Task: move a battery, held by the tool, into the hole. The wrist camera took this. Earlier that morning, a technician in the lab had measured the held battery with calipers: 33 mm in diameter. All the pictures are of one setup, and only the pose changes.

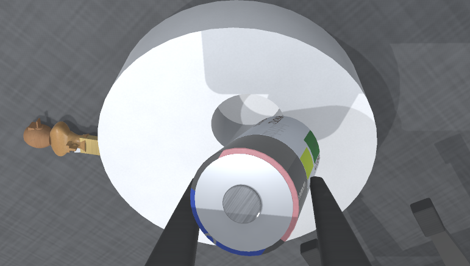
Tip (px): (281, 153)

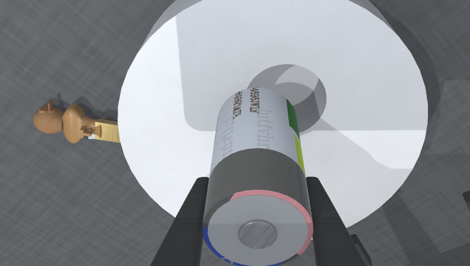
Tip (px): (257, 122)

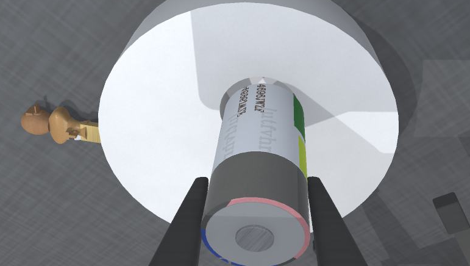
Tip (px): (263, 117)

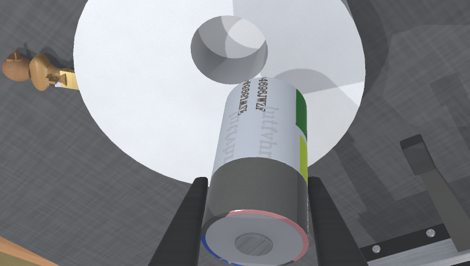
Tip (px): (265, 109)

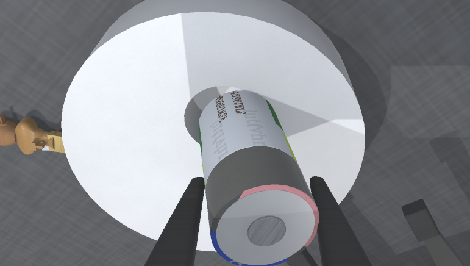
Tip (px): (237, 125)

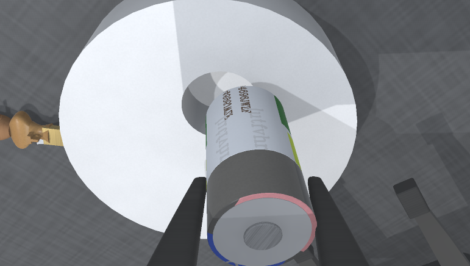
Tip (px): (245, 120)

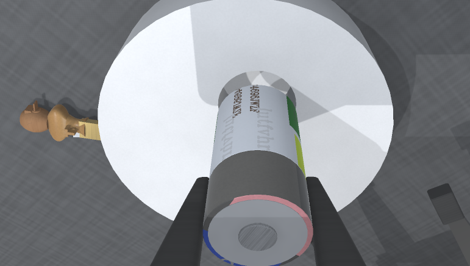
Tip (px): (257, 118)

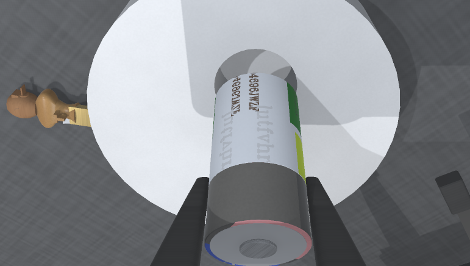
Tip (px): (256, 102)
